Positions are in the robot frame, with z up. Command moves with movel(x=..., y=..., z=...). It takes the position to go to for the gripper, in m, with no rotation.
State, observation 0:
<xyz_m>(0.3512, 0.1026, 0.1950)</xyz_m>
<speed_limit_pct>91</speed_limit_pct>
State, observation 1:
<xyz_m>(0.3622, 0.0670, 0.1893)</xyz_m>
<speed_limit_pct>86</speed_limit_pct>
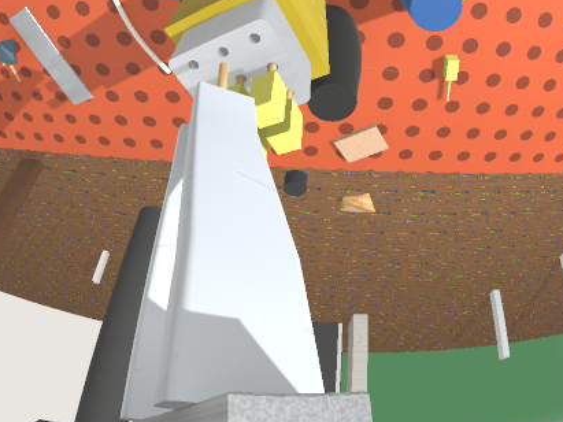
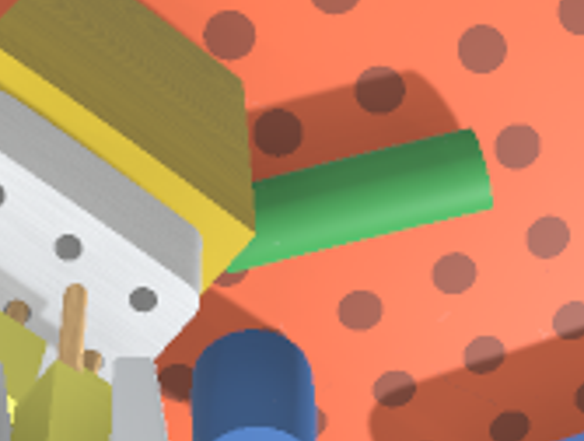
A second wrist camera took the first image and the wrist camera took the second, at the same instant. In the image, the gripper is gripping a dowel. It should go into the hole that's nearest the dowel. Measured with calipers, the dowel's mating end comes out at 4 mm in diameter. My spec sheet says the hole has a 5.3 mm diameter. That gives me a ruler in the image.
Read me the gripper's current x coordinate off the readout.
0.3622 m
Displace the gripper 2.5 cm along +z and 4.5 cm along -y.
movel(x=0.3622, y=0.0220, z=0.2143)
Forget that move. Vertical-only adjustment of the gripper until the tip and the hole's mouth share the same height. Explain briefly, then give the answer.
Now at (0.3622, 0.0670, 0.1893)
Move by (0.0000, 0.0000, -0.0143)
x: 0.3622 + 0.0000 = 0.3622
y: 0.0670 + 0.0000 = 0.0670
z: 0.1893 - 0.0143 = 0.1750
=> movel(x=0.3622, y=0.0670, z=0.1750)
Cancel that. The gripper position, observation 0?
(0.3512, 0.1026, 0.1950)
